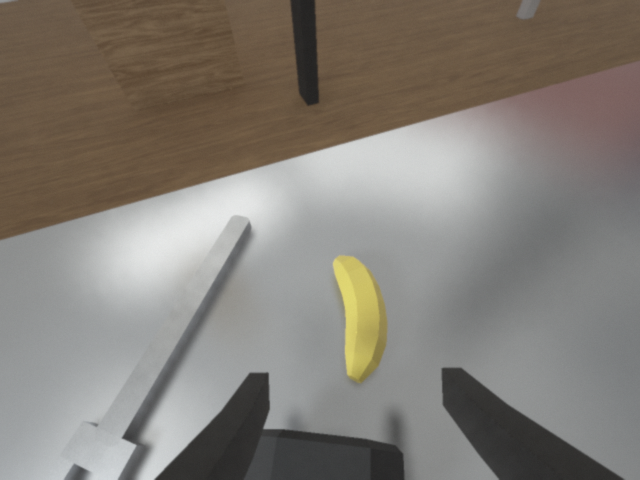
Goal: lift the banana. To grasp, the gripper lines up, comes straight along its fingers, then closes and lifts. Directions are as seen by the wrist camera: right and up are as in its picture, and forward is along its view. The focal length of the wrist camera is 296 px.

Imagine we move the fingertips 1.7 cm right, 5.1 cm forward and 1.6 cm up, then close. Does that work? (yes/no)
no

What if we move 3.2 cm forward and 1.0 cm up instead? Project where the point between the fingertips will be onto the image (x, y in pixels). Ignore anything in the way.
(347, 338)

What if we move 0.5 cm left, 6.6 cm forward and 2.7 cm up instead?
(335, 293)
